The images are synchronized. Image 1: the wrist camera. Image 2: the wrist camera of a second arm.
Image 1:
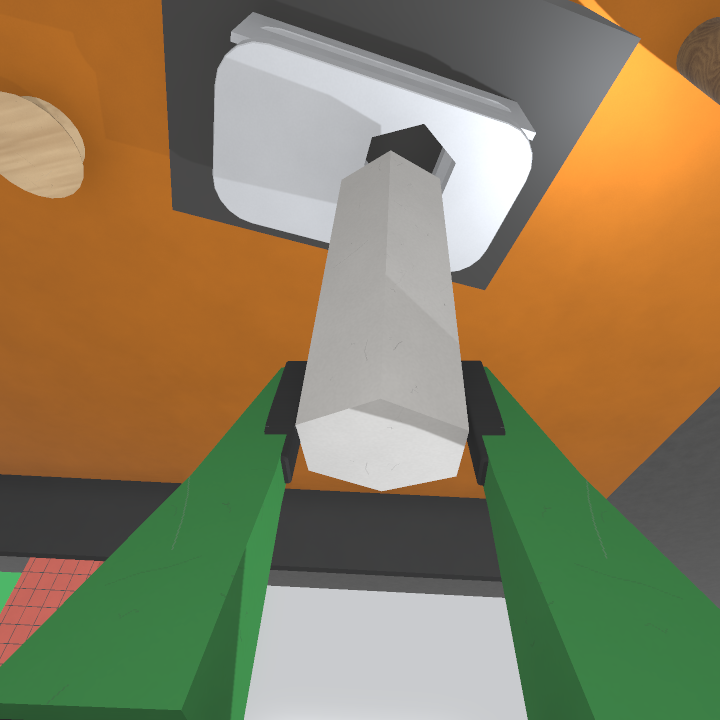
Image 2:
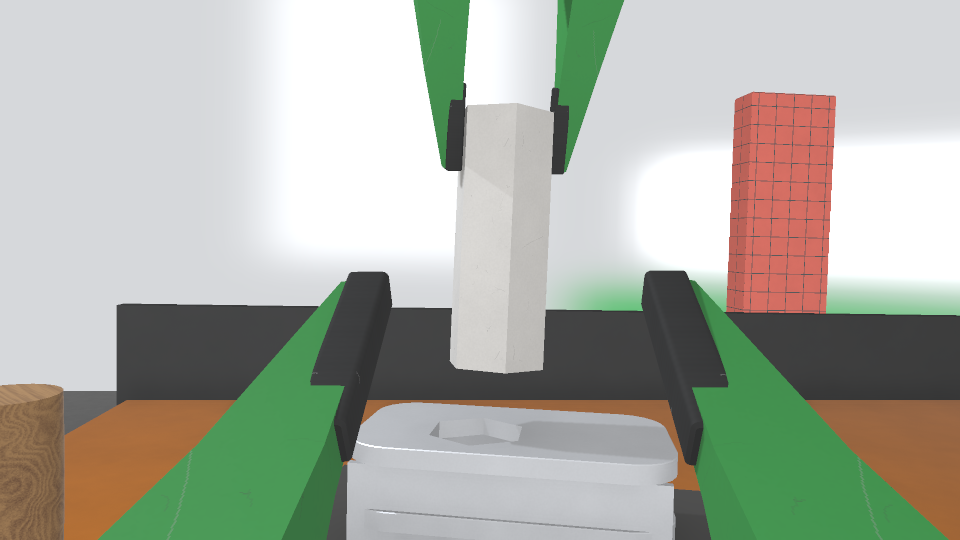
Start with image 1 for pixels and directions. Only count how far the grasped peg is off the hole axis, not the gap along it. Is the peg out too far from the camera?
No

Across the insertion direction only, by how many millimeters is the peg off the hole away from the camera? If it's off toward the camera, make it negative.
-1.3 mm

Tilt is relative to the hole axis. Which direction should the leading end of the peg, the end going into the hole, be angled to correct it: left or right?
left

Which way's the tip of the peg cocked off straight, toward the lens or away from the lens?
Toward

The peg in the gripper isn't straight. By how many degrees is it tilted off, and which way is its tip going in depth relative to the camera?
2.0°, tip toward the camera

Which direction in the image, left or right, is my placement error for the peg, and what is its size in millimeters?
Left, 6.8 mm

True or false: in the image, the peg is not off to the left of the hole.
False

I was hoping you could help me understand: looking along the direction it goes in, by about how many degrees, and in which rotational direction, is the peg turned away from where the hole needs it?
17.7° counterclockwise

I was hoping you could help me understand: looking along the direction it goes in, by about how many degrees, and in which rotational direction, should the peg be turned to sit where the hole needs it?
17.7° clockwise

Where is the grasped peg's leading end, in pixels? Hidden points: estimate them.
[390, 205]

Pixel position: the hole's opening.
[405, 174]

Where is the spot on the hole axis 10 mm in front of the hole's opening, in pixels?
[406, 185]

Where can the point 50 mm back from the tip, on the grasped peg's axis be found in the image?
[387, 292]

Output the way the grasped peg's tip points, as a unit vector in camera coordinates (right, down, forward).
[0.06, -0.76, 0.65]

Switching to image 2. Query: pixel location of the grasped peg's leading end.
[495, 365]

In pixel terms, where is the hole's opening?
[476, 430]

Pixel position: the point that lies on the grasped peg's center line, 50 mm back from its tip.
[500, 244]

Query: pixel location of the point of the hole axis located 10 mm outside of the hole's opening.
[477, 406]

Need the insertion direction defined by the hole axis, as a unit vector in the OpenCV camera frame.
[-0.02, 1.00, 0.04]

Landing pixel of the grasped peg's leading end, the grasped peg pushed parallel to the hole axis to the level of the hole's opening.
[493, 430]

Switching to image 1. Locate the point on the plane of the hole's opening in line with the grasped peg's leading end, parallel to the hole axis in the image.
[389, 173]

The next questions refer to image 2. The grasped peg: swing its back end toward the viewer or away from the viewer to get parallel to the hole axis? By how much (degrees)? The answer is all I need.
Toward, 2.3°

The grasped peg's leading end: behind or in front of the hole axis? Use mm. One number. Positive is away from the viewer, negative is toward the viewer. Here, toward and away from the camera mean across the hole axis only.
0.5
